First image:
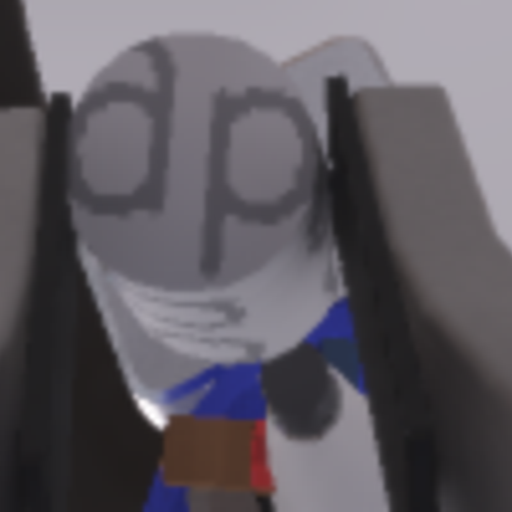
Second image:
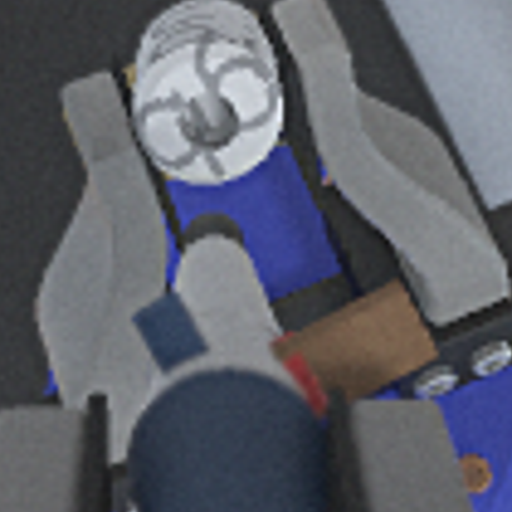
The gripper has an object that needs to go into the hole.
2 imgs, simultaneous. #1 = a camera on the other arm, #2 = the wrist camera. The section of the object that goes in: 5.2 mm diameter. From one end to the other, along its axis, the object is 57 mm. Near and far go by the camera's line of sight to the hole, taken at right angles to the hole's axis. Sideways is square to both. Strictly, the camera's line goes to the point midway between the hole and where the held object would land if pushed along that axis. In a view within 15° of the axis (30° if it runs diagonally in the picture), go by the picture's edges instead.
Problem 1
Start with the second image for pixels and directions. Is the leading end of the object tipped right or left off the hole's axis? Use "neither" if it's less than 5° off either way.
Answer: neither
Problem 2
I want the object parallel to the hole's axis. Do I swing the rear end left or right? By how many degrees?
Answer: Left, 1°
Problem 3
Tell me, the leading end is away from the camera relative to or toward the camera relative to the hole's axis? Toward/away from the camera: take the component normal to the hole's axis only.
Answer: Away
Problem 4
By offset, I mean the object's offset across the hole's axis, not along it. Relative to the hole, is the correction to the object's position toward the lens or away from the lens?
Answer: Toward the lens
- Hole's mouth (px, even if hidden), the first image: [235, 255]
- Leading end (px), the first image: [294, 377]
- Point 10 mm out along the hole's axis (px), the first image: [256, 297]
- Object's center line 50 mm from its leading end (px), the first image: [352, 503]
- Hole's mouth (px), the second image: [208, 122]
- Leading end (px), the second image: [213, 240]
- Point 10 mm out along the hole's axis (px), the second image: [210, 157]
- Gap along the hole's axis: 25 mm
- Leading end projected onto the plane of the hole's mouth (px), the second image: [209, 139]
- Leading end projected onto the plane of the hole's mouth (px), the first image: [245, 282]
